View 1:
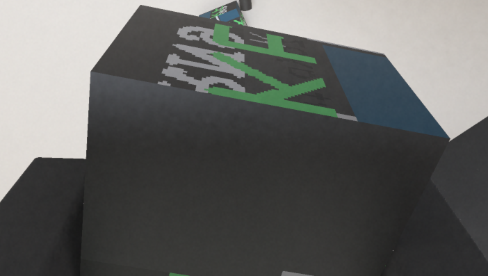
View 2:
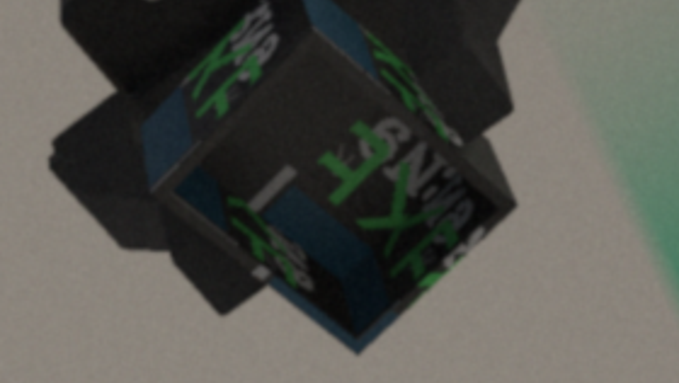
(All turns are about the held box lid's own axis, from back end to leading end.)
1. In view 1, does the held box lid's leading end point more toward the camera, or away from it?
away

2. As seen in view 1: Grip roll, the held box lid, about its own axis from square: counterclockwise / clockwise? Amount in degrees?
10° clockwise

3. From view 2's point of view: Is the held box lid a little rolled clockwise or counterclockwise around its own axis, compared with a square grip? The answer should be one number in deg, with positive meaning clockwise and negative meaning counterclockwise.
-10

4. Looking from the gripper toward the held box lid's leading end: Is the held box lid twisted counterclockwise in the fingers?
no
